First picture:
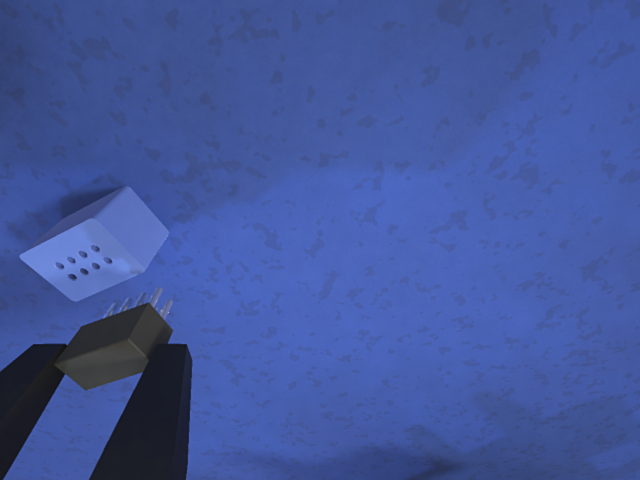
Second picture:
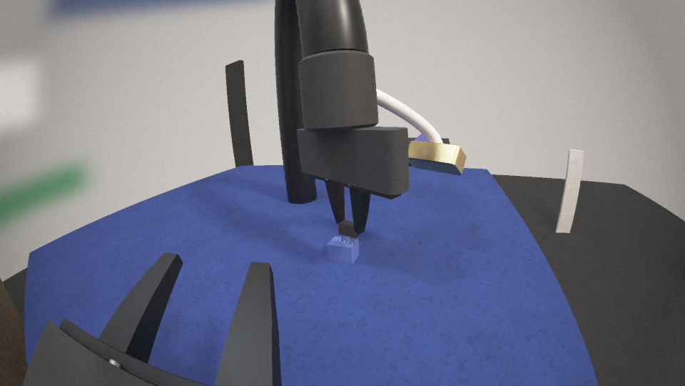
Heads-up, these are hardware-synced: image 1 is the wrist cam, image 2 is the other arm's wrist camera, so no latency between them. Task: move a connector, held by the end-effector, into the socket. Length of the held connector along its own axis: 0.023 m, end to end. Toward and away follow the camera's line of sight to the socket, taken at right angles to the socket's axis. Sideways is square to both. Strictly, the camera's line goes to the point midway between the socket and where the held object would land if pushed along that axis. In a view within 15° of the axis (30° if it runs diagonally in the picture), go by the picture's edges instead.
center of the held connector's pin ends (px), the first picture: [142, 303]
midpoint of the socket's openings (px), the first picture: [83, 263]
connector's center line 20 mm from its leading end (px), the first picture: [110, 357]
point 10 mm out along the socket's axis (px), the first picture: [63, 285]
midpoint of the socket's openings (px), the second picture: [342, 242]
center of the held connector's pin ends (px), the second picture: [349, 242]
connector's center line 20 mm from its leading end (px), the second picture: [349, 225]
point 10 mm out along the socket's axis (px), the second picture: [342, 234]
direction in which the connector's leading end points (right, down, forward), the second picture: [-0.01, 0.95, 0.30]
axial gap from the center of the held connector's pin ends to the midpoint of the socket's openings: 10 mm
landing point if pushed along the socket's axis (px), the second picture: [350, 250]
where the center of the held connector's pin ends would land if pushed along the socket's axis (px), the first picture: [155, 280]
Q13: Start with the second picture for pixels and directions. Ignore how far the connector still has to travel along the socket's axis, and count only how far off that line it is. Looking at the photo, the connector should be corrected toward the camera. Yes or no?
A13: No
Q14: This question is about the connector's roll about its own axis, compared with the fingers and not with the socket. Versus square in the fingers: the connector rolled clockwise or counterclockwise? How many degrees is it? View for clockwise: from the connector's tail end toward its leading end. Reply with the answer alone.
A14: counterclockwise, 21°
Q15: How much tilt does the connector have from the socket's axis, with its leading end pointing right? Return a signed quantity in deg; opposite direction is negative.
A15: -5
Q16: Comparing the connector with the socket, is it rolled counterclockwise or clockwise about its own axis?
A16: clockwise
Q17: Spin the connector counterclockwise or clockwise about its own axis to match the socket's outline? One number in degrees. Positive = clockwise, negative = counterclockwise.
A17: -5
